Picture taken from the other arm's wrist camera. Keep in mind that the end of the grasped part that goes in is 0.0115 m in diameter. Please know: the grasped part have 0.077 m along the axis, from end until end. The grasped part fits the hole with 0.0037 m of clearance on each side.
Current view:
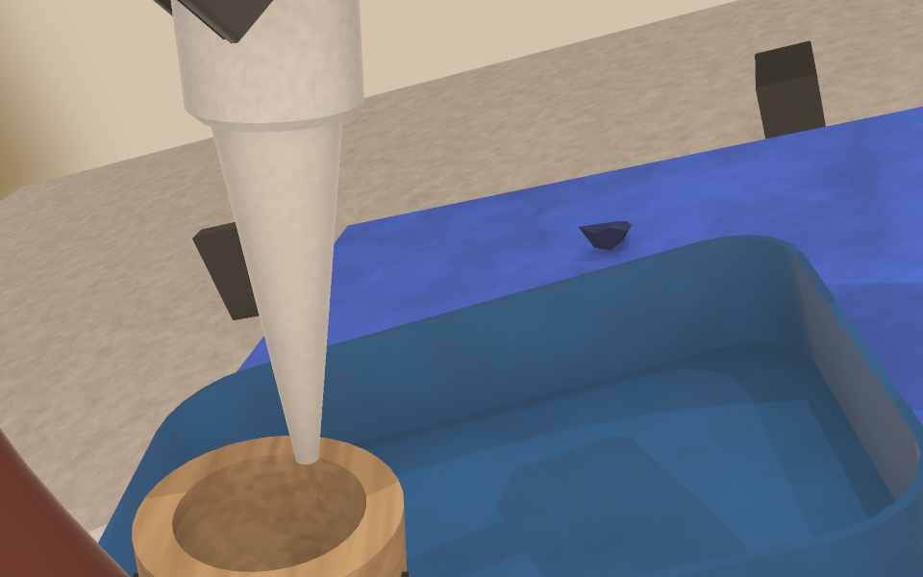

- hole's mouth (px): (270,507)
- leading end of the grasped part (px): (307,458)
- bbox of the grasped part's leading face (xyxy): [295, 451, 318, 464]
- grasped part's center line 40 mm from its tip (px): (272,60)
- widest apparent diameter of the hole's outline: 196 px
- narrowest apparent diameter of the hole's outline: 114 px
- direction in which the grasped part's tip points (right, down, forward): [0.01, 0.91, 0.41]
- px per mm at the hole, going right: 10.4
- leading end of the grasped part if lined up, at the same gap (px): (268,482)
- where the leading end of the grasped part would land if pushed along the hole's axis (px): (309,482)

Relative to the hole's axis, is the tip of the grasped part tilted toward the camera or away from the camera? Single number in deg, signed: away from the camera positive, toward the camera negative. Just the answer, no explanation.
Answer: +0.2

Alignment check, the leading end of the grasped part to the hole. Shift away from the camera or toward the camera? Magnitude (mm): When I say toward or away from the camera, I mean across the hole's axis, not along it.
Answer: toward, 3 mm

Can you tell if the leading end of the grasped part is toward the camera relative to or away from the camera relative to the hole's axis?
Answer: away

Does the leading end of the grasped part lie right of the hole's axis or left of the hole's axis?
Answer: right

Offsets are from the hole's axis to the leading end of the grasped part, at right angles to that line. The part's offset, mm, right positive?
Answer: 4 mm
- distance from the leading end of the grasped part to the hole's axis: 5 mm
